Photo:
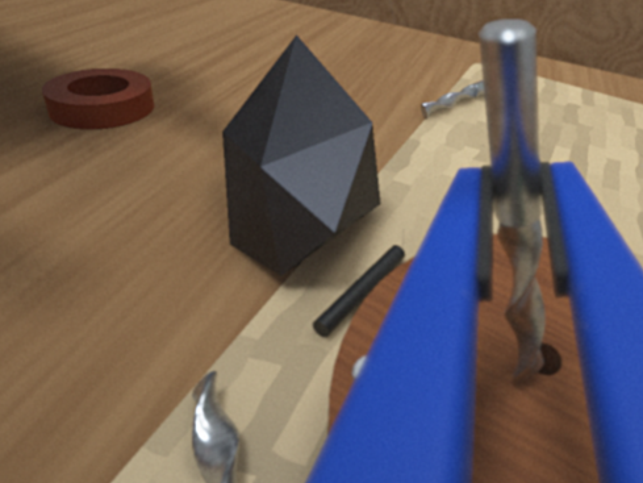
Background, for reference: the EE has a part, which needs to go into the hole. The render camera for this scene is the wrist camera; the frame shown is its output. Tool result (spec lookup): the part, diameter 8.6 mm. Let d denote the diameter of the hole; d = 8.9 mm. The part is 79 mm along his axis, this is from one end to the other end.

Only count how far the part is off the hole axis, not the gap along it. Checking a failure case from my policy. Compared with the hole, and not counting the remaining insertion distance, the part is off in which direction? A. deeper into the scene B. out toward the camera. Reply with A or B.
B

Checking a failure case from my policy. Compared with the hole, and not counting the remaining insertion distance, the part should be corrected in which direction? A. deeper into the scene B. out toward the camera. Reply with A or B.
A

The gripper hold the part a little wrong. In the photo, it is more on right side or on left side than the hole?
Left side

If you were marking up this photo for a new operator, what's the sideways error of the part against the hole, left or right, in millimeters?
Left, 2.7 mm

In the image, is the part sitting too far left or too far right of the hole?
Left

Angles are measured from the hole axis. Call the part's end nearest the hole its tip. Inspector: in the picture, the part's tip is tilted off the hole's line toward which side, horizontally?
Right

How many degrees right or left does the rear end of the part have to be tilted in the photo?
14° right.
